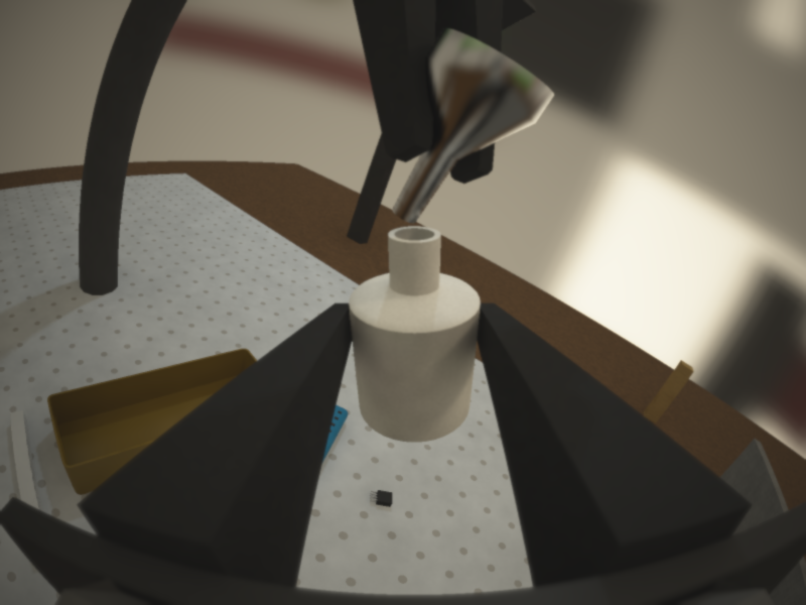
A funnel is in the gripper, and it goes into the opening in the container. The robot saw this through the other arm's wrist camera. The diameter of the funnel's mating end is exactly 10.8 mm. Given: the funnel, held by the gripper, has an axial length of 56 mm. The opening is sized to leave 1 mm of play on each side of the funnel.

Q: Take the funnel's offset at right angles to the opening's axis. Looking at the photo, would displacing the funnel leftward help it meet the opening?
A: No
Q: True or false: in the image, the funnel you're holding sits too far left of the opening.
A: True
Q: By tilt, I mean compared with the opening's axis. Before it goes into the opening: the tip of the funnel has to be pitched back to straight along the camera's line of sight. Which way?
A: Toward the lens
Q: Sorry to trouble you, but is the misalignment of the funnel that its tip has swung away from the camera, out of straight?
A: Yes
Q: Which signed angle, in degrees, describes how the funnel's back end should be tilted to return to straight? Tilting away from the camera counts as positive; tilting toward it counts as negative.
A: +7°
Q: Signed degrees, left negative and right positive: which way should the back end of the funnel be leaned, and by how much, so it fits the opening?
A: -29°
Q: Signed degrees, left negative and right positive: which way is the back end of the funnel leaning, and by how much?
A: +29°
